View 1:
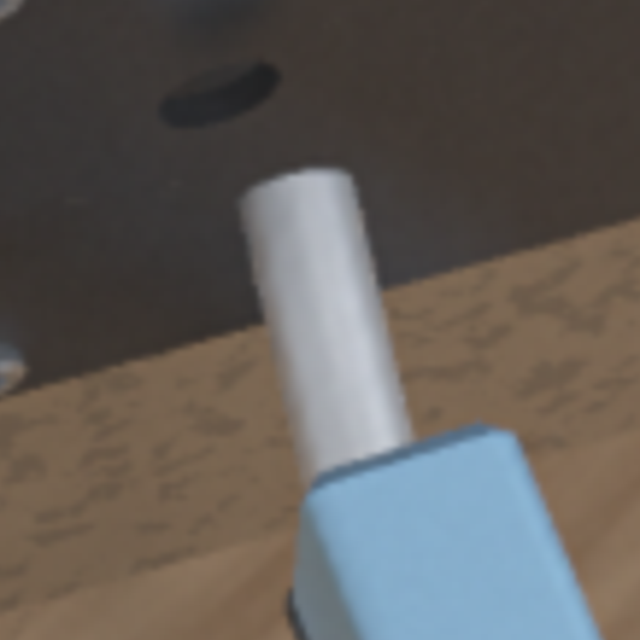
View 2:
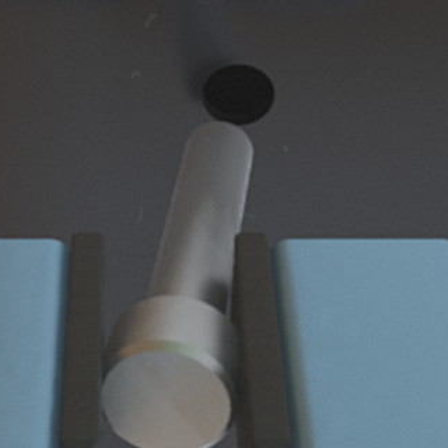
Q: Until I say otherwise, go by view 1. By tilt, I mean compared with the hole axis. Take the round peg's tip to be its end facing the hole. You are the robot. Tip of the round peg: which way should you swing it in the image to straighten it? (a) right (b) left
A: b

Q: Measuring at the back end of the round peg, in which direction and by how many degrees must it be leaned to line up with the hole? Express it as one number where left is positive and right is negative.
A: -7°

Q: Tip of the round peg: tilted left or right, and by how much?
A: Right by 7°

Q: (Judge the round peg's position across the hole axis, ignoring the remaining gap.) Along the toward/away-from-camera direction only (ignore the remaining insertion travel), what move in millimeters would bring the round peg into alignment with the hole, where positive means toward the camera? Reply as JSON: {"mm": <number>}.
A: {"mm": 2}

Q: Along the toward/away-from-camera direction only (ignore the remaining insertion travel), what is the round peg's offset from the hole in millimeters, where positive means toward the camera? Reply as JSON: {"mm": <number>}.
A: {"mm": -2}

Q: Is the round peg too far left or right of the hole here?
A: right

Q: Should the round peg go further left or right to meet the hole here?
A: left

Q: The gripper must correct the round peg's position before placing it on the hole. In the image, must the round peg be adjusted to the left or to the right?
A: To the left

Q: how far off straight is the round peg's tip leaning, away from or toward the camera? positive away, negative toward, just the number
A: -6°

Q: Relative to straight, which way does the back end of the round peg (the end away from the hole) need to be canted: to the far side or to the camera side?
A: Camera side
